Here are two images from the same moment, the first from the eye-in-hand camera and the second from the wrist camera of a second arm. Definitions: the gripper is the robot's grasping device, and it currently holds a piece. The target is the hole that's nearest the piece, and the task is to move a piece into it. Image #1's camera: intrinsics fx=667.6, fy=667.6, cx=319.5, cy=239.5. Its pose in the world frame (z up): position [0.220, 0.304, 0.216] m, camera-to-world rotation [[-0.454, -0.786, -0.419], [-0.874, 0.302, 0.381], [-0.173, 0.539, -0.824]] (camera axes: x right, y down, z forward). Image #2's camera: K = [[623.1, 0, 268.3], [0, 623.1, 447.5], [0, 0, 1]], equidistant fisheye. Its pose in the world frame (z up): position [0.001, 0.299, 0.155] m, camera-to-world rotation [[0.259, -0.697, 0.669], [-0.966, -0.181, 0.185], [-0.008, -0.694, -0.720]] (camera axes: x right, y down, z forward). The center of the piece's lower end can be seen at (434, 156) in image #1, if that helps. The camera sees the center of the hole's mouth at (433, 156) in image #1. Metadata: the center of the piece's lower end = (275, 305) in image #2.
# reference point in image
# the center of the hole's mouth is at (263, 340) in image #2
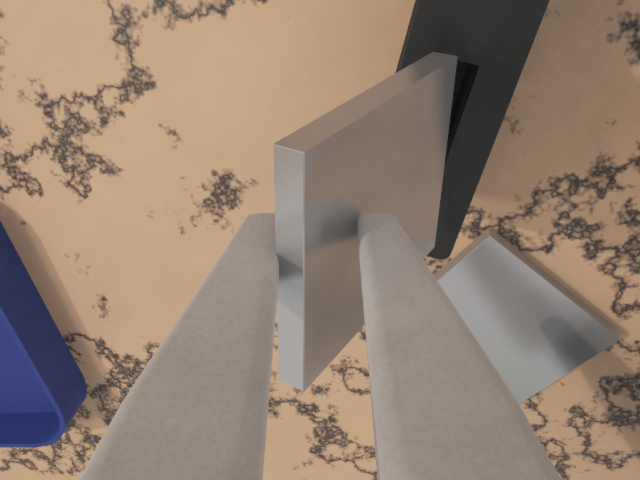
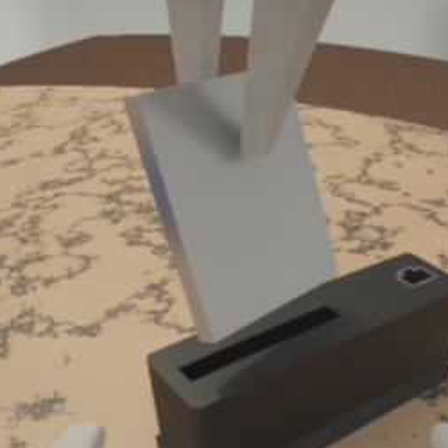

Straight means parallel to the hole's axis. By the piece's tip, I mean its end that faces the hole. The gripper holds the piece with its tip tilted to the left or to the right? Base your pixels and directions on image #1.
The tip is tilted to the right.
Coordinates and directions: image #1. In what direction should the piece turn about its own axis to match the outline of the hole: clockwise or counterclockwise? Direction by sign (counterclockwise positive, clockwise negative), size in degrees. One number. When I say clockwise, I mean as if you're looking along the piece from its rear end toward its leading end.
-11
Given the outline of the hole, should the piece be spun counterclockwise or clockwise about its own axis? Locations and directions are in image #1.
clockwise
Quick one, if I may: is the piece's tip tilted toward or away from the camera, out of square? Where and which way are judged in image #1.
Away
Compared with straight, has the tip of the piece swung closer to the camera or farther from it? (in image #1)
farther
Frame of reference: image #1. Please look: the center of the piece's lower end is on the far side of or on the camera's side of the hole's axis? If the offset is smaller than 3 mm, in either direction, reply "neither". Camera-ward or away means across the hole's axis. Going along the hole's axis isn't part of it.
camera's side
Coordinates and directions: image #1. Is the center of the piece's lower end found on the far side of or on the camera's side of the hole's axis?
camera's side
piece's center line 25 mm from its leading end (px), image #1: (391, 192)
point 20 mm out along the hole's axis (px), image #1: (430, 190)
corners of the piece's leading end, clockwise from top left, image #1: (433, 51), (458, 55), (434, 246), (414, 240)
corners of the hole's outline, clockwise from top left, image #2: (177, 368), (325, 305), (341, 316), (190, 382)
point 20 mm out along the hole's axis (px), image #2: (262, 283)
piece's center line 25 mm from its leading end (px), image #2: (252, 224)
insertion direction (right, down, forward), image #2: [0.01, 0.69, 0.72]
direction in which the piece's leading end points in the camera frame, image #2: [0.26, 0.84, 0.48]
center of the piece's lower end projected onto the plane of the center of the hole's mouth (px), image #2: (275, 333)
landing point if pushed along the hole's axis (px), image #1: (435, 139)
